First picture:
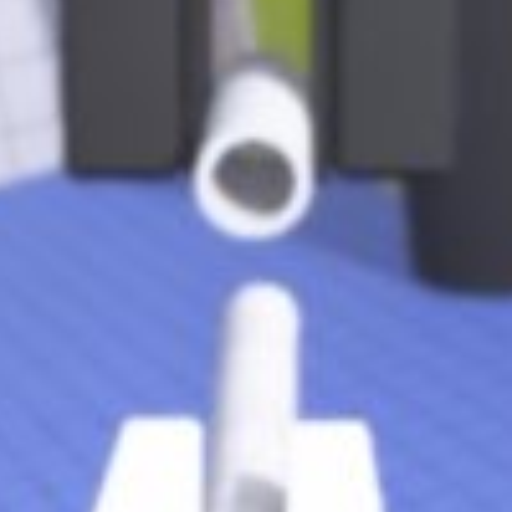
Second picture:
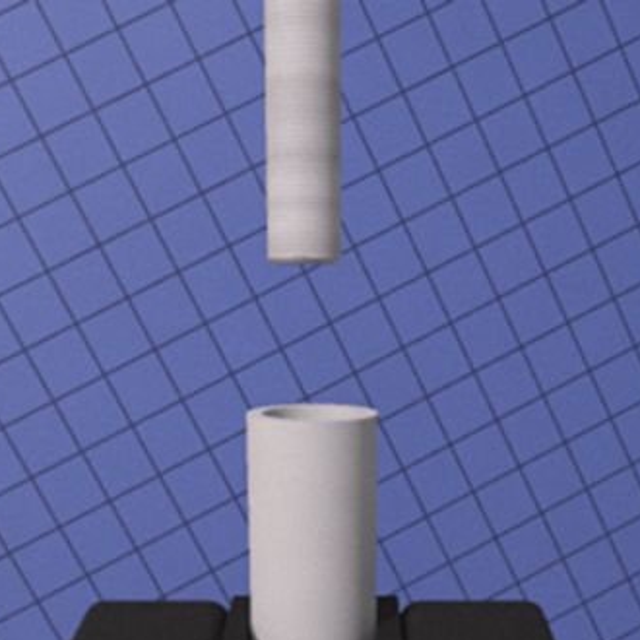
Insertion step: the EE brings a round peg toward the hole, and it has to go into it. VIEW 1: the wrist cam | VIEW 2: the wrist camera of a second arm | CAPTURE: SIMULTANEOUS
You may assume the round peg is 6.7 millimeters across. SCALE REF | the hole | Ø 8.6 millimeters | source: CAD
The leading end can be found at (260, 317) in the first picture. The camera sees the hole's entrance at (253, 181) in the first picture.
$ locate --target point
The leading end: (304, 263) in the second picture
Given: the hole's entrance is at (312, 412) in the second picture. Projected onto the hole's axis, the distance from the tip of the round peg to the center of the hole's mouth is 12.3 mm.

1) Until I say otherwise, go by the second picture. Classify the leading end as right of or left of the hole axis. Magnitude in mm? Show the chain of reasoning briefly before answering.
Leading end at (304, 263), hole at (312, 412)
Gap along the axis ≈ 12.3 mm
Pushed straight in, it lands at (305, 398)
Its miss has a component of 6.4 px left
Scale that way ≈ 11.2 px/mm
Offset = 6.4 / 11.2 = 0.6 mm
So: Left, 0.6 mm
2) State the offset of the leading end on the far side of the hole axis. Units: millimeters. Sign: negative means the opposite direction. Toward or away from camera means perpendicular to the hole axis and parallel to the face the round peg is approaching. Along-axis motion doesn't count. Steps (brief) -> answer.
The second picture: leading end at (304, 263), hole at (312, 412)
The first picture: leading end at (260, 317), hole at (253, 181)
Let g be the gap along the axis, d the offset away from the second picture's camera, and s the offset to the right in the second picture
s ≈ -0.6 mm
In the second picture it looks 13.5 mm out along the axis: 0.99 g + 0.13 d = 13.5
In the first picture it looks 12.6 mm out along the axis: 0.25 g + 0.96 d + 0.14 s = 12.6
Solving: g = 12.3 mm, d = 10.0 mm
So: +10.0
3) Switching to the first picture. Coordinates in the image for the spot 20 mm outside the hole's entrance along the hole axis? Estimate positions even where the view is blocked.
(247, 236)
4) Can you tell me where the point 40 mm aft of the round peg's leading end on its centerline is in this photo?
(248, 496)
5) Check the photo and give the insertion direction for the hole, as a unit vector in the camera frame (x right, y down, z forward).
[0.02, -0.32, 0.95]
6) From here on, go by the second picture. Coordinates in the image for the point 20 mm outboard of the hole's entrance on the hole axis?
(310, 164)
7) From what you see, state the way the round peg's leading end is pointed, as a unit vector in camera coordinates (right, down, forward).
[0.00, 0.98, 0.20]
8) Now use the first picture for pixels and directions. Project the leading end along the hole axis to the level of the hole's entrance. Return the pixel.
(263, 279)
